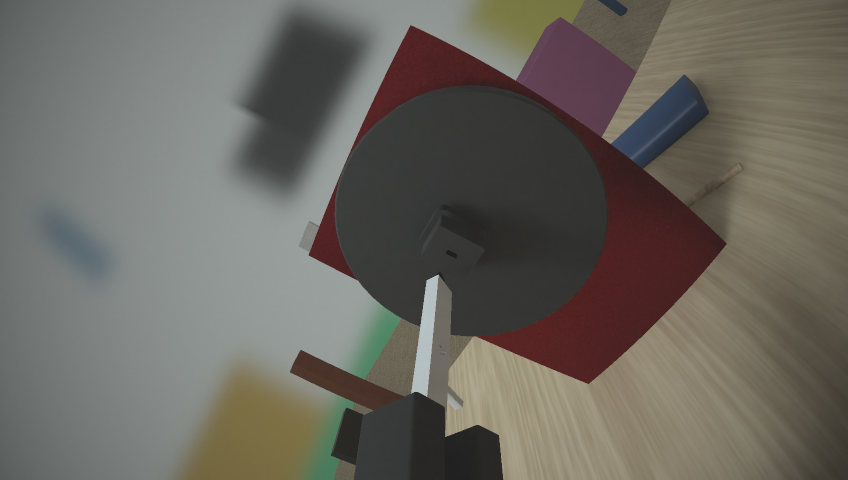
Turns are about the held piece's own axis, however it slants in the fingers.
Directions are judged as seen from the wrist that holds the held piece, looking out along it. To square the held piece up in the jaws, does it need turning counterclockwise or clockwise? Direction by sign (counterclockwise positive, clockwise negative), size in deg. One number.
10.0
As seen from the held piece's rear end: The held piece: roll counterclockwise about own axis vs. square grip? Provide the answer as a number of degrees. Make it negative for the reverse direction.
-10.0
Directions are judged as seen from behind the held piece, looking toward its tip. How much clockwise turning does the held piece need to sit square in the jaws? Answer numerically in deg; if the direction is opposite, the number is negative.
-10.0
